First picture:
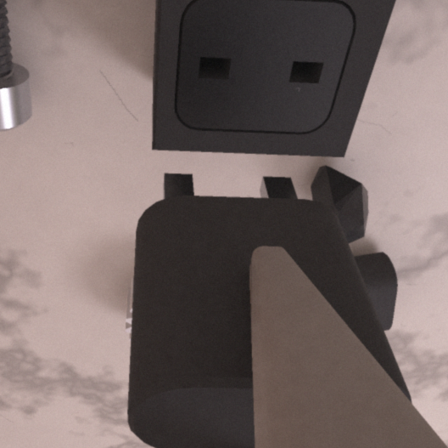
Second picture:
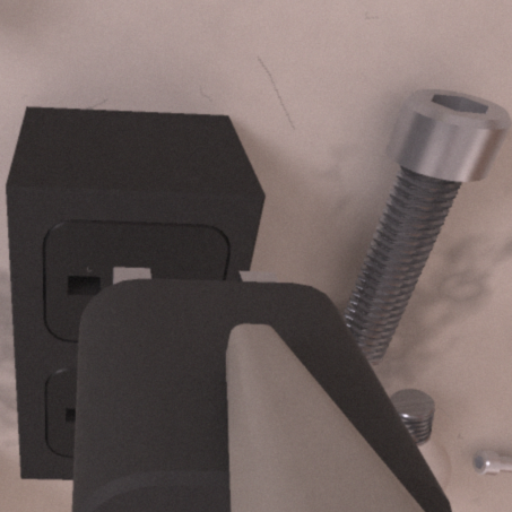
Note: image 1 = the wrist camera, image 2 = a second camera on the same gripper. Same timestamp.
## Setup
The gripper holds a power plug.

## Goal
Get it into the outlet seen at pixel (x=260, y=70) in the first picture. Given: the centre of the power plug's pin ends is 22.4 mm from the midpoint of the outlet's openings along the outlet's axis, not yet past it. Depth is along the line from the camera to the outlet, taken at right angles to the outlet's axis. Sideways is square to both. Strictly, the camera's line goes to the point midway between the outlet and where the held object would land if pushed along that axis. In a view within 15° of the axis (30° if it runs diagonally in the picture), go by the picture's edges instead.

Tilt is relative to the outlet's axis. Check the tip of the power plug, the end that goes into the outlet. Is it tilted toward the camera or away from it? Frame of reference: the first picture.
Toward the camera
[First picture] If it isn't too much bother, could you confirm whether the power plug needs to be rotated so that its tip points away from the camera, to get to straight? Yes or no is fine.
Yes
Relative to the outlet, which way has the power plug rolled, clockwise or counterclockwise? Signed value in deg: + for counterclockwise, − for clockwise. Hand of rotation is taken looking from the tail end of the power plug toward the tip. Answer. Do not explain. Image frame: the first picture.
0.3
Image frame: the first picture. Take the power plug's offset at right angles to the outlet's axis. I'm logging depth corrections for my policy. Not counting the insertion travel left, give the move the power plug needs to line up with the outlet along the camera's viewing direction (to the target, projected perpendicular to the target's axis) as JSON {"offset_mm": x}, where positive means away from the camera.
{"offset_mm": -12.1}
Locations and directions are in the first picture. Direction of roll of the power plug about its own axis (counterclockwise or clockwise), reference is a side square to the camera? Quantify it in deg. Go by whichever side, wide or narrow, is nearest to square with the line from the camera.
clockwise, 15.6°
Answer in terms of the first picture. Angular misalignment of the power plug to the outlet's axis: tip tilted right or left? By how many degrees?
right, 1.4°
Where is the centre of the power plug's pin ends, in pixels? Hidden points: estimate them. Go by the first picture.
(226, 181)
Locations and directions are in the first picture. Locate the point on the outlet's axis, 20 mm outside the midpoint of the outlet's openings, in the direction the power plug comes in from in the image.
(276, 106)
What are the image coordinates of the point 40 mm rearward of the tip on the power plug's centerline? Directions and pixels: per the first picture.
(250, 322)
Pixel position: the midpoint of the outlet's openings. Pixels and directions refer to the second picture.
(133, 287)
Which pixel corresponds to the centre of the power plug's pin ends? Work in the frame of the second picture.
(192, 278)
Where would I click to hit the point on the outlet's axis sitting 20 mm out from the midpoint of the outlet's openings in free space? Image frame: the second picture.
(138, 343)
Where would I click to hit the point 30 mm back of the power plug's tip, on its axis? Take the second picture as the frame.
(219, 383)
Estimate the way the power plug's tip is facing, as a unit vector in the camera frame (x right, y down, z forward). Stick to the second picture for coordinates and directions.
[-0.01, -0.56, 0.83]
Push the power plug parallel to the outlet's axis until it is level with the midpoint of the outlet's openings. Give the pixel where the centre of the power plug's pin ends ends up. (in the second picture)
(180, 219)
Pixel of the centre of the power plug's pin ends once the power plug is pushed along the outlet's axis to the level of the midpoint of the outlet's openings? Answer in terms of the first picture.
(216, 134)
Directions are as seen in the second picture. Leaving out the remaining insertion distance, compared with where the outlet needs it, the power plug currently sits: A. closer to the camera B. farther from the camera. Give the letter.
A
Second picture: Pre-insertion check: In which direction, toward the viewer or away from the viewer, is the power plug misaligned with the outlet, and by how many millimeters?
Toward the viewer, 14.9 mm
